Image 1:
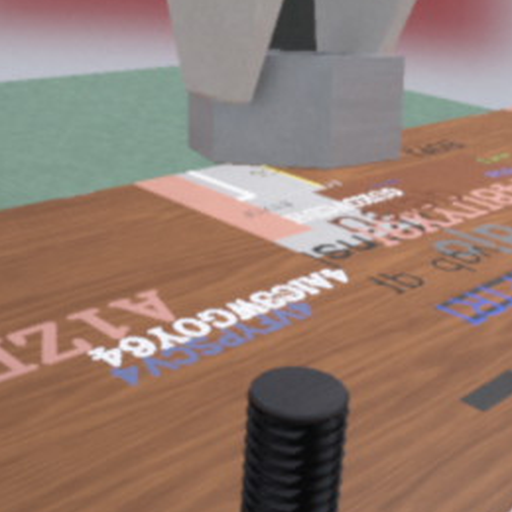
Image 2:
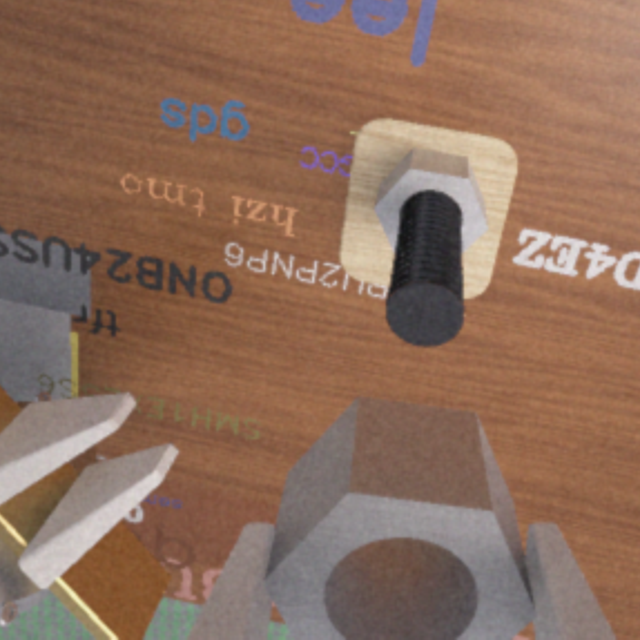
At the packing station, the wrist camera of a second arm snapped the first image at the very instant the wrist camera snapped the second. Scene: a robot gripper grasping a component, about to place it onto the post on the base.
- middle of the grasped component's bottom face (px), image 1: [291, 154]
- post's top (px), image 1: [299, 389]
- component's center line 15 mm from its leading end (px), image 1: [293, 65]
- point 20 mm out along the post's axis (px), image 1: [307, 293]
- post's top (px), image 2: [424, 317]
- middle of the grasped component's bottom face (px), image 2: [401, 485]
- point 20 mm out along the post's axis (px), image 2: [420, 383]
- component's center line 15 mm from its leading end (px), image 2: [401, 583]
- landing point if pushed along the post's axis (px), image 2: [417, 301]
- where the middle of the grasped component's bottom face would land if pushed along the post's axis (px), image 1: [274, 385]

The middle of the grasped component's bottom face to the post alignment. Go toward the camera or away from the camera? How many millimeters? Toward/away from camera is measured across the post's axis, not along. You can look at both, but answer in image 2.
away, 4 mm

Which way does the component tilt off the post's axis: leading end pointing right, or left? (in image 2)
left

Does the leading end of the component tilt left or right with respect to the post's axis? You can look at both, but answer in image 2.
left

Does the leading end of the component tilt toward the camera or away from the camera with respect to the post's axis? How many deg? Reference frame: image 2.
away, 6°
